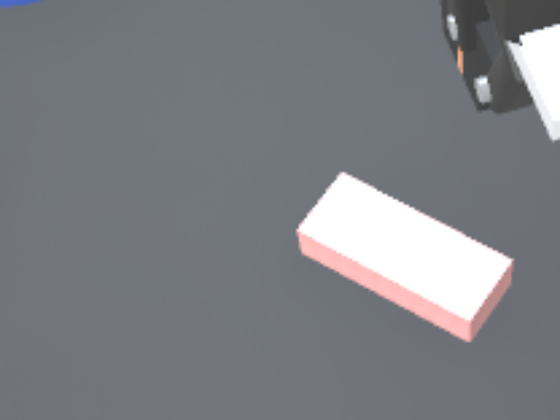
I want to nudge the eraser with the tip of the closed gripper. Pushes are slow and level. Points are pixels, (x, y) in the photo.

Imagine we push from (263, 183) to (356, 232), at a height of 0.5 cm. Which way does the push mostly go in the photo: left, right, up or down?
right

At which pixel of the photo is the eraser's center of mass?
(405, 256)

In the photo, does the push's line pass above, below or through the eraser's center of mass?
Through it

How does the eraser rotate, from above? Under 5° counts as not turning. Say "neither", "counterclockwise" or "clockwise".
neither
